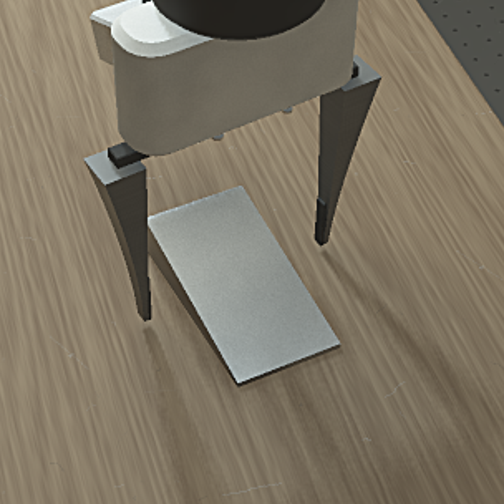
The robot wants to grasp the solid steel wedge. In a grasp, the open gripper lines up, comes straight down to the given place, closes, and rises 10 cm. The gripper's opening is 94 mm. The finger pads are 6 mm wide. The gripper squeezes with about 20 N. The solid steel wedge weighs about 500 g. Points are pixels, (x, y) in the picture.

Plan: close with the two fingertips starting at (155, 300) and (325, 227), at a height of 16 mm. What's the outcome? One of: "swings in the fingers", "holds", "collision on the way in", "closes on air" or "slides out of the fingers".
closes on air
